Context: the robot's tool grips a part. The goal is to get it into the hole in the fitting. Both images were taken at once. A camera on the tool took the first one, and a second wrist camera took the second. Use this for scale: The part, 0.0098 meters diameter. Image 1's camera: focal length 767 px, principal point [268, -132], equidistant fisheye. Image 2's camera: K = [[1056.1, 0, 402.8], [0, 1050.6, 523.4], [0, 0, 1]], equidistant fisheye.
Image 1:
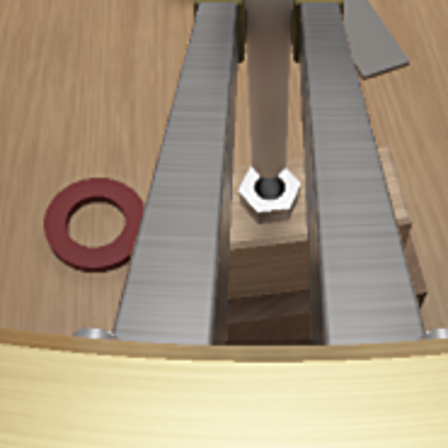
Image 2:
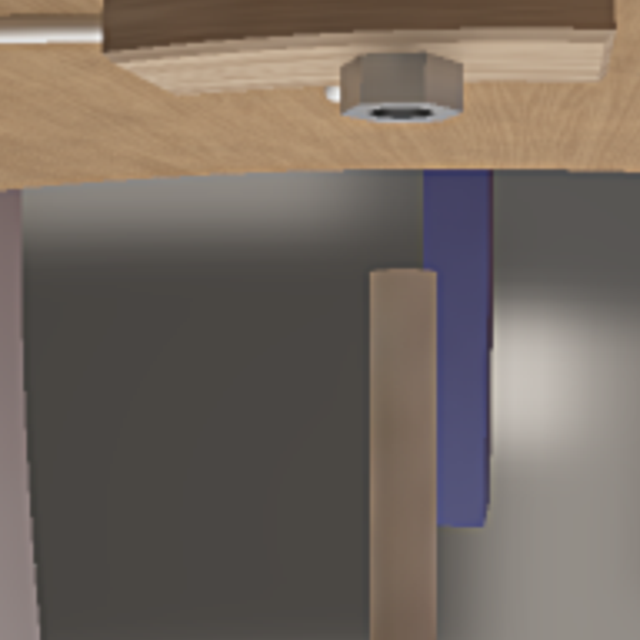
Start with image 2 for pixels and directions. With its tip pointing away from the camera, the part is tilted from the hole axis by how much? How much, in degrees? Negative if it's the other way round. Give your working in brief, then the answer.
If it were straight, the part would be seen about 88° from end-on
It's seen about 82° from end-on
Its tail end leans 88 - 82 = 6° towards the camera, so its tip points away from the camera
Answer: 6

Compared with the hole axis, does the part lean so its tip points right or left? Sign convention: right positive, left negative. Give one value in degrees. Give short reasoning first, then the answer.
Tip at [403, 273]
50 mm back along its center line: [403, 613]
If it were straight, that would be at [401, 605]
The difference has a component of 1.5 px right
At about 6.68 px/mm, that's 1.5 / 6.68 = 0.2 mm
Its tail end leans asin(0.2 / 50) = 0° that way
Answer: 0

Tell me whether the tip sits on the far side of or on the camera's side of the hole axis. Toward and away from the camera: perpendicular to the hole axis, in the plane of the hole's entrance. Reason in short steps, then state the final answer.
Image 2: tip at [403, 273], hole at [401, 113]
Image 1: tip at [268, 162], hole at [269, 187]
Let g be the gap along the axis, d the offset away from image 2's camera, and s the offset to the right in image 2
s ≈ 0.4 mm
In image 2 it looks 23.4 mm out along the axis: 0.98 g + 0.18 d = 23.4
In image 1 it looks 6.9 mm out along the axis: 0.53 g + 0.85 d - 0.01 s = 6.9
Solving: g = 25.3 mm, d = -7.6 mm
Answer: Camera's side
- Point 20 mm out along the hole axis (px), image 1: [270, 150]
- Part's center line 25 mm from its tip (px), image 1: [268, 116]
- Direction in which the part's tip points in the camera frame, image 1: [0.00, 0.76, 0.65]
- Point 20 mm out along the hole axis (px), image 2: [400, 241]
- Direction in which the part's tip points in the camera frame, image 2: [0.00, -0.99, -0.10]
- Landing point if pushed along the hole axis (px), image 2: [404, 104]
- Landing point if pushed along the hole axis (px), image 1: [268, 207]
